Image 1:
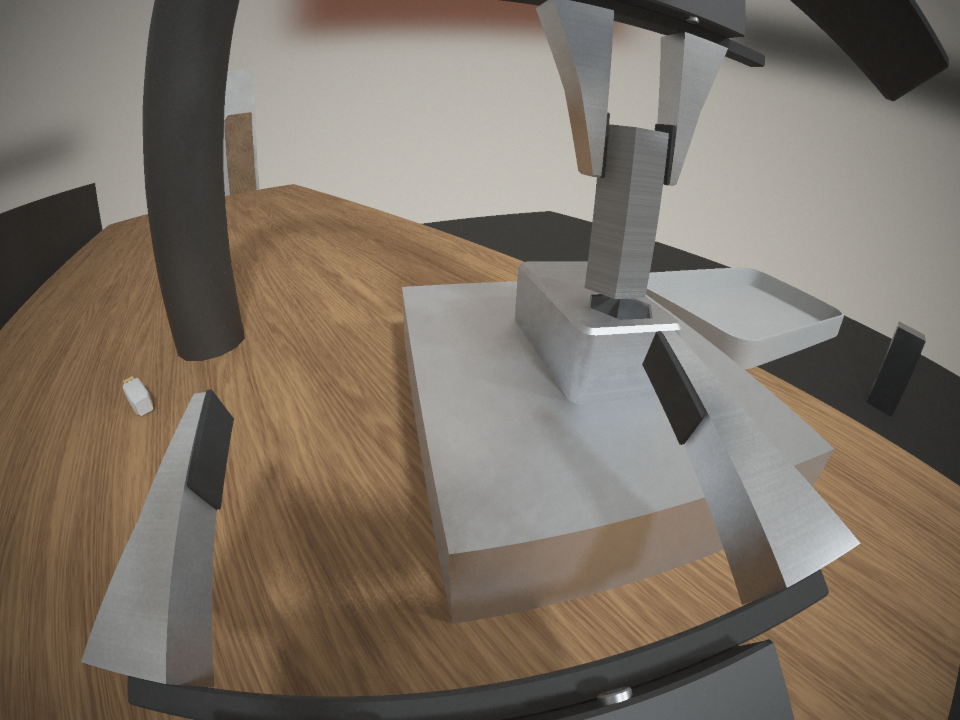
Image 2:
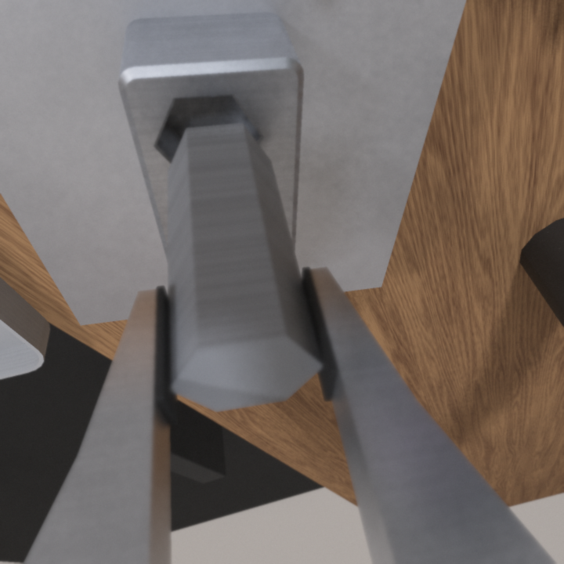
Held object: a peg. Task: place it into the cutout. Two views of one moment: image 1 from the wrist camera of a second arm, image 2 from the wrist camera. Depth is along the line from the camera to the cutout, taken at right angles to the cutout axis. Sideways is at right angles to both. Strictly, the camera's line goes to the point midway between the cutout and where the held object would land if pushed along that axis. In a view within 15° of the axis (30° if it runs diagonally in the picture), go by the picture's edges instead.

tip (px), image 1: [615, 287]
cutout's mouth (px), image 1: [620, 305]
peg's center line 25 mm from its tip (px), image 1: [623, 227]
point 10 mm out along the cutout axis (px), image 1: [624, 282]
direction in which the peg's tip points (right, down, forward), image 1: [-0.03, 0.87, 0.50]
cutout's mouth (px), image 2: [209, 141]
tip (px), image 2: [220, 166]
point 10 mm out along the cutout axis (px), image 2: [211, 162]
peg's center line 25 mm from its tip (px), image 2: [228, 229]
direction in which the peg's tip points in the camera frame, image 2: [-0.17, -0.76, 0.63]
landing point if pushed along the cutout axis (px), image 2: [218, 151]
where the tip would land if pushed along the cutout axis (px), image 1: [612, 302]

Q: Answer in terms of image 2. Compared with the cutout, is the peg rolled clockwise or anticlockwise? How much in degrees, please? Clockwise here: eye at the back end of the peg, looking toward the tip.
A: 1° anticlockwise

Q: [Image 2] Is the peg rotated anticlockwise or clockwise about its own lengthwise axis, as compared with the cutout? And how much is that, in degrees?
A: 1° anticlockwise

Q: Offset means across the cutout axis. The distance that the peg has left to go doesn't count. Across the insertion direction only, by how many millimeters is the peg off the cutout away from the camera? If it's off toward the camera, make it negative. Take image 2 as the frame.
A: +3.5 mm

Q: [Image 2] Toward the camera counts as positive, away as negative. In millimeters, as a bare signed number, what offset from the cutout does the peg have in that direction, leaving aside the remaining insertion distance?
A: -3.5

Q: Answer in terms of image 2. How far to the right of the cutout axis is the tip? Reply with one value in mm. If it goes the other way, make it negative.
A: 2.1
